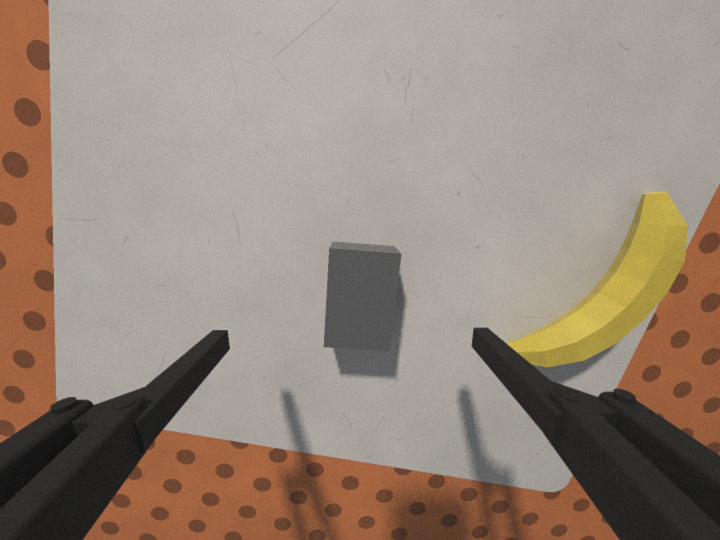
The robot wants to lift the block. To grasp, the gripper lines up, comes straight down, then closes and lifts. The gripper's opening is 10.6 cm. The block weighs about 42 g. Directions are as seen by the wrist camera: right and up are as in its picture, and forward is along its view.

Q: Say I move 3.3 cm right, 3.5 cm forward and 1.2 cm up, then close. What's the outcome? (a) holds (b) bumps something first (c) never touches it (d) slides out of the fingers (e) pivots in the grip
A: a

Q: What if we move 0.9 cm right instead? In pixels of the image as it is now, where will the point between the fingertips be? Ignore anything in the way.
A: (373, 338)

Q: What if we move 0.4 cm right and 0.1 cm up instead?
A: (362, 336)

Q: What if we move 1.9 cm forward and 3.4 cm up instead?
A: (353, 261)

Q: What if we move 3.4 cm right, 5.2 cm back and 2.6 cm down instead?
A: (483, 495)

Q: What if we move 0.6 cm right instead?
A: (366, 338)

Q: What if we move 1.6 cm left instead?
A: (315, 338)
